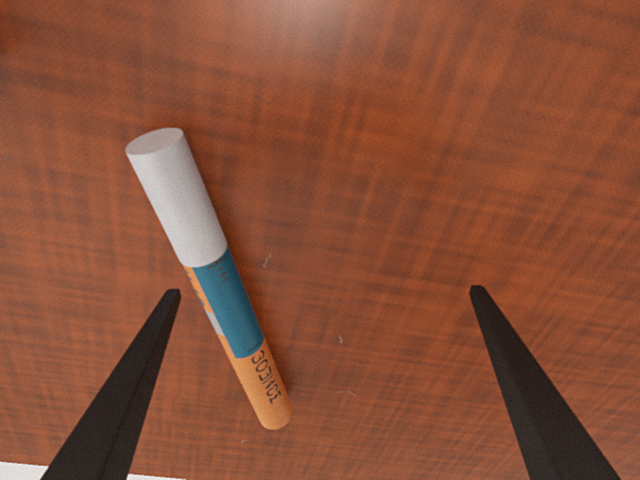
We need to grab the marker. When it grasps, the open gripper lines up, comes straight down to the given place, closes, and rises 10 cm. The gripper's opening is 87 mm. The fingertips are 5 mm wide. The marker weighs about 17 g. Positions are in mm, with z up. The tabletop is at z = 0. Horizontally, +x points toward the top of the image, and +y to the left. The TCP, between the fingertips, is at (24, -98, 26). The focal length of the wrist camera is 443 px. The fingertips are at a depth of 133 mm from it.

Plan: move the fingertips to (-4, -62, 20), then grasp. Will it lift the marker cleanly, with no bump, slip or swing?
No.

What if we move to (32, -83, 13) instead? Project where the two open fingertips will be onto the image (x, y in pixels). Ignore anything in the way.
(138, 243) and (415, 239)

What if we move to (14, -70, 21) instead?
(103, 303) and (372, 300)

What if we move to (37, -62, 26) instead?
(46, 259) and (353, 256)
